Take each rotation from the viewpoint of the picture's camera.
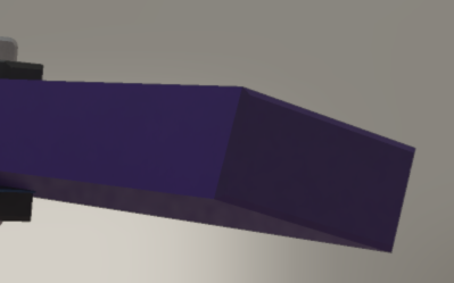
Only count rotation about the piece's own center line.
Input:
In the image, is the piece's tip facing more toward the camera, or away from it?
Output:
Toward

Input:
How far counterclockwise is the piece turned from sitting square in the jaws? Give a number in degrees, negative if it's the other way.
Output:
-12.1

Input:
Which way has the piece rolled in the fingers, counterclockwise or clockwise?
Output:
Clockwise
